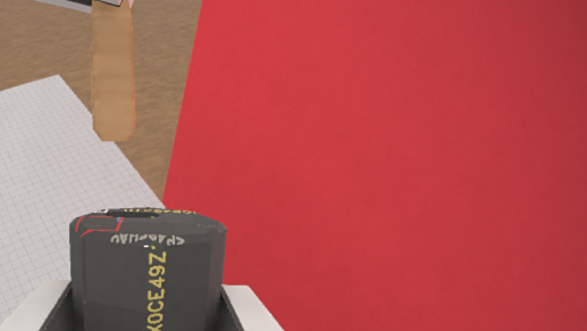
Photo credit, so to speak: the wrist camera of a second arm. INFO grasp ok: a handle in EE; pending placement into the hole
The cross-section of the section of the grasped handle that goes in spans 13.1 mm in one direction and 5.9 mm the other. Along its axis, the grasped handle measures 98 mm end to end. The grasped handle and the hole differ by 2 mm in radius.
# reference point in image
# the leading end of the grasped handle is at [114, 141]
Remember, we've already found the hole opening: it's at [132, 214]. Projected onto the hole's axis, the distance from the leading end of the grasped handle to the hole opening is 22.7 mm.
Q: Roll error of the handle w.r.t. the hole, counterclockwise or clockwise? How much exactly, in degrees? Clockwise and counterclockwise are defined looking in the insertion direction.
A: Counterclockwise, 22 deg
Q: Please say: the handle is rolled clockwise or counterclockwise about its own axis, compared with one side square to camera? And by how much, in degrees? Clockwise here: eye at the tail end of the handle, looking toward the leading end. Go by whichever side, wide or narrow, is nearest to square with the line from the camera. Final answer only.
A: Counterclockwise, 16 deg
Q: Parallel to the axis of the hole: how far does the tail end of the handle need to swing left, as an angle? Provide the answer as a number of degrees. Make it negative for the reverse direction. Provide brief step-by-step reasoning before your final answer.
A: Leading end at [114, 141]
30 mm back along its center line: [111, 45]
If it were straight, that would be at [116, 44]
The difference has a component of 5.3 px left
At about 3.36 px/mm, that's 5.3 / 3.36 = 1.6 mm
Its tail end leans asin(1.6 / 30) = 3° that way, so its leading end points right
=> -3
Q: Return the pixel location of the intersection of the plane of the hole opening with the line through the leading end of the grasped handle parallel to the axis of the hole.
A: [114, 215]
